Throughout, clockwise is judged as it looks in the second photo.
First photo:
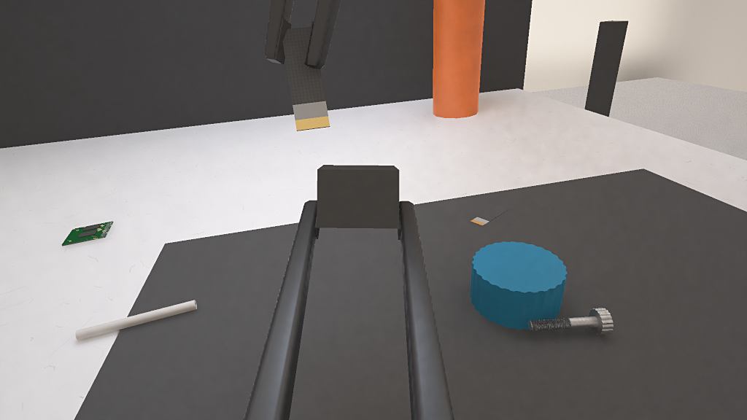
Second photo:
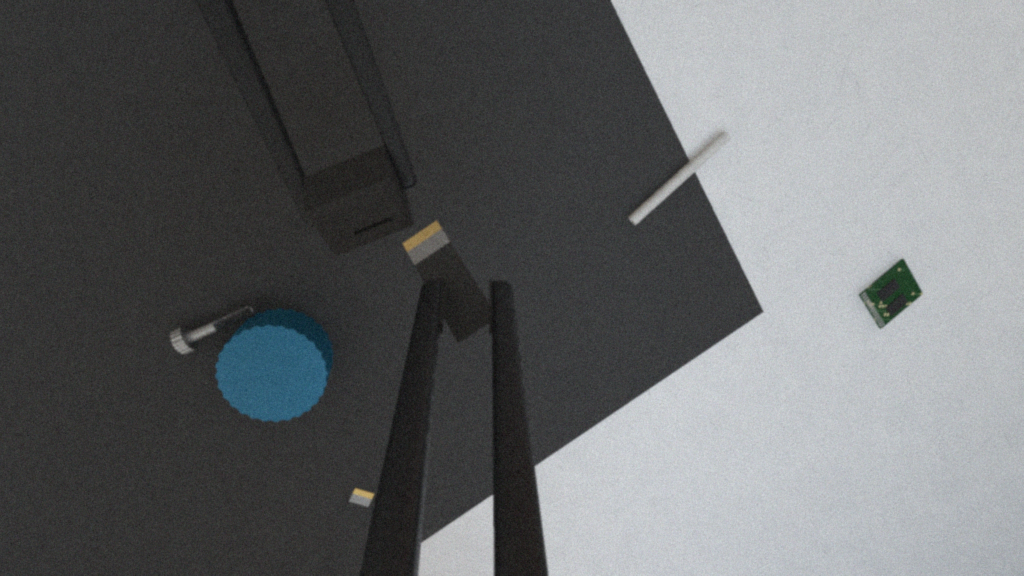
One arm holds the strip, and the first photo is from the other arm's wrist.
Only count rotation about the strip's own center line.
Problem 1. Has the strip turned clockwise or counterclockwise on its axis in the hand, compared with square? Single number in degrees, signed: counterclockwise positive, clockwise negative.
23
